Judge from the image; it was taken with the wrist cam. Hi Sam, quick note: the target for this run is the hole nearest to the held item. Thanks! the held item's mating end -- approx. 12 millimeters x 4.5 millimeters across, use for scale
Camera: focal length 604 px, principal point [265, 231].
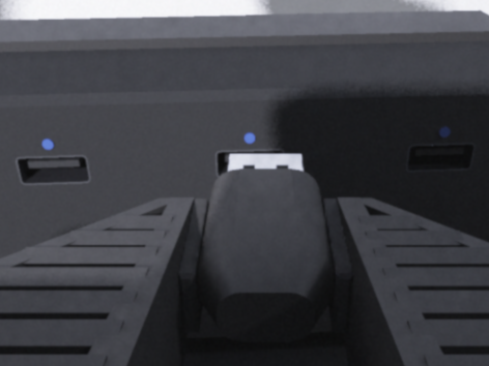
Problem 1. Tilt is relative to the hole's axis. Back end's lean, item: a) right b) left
b
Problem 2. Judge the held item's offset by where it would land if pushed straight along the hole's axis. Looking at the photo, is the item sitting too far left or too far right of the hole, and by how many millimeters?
Too far right, 2.7 mm
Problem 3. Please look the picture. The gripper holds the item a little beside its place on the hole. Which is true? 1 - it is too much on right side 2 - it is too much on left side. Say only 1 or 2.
1
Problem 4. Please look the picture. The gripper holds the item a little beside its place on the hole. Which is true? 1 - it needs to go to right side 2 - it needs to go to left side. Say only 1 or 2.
2
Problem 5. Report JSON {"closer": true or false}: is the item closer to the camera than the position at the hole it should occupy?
{"closer": true}
